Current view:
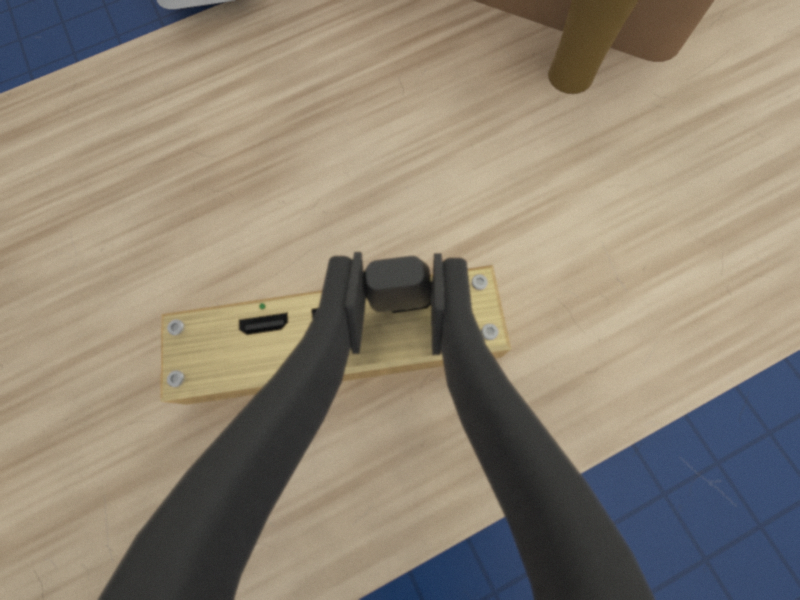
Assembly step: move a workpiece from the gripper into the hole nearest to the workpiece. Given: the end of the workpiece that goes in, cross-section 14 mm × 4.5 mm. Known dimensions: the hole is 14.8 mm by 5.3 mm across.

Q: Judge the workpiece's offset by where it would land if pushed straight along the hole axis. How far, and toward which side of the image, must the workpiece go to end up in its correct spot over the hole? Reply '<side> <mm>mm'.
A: right 2mm

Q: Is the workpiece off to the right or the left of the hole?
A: It's off to the left.

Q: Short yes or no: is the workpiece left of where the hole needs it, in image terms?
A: Yes

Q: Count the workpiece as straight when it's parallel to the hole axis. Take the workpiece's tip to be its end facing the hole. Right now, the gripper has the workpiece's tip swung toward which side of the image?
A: Right

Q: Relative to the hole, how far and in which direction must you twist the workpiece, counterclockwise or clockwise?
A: Twist it 2.0° counterclockwise.

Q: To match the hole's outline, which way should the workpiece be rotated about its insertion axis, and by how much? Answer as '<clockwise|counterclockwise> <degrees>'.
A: counterclockwise 2.0
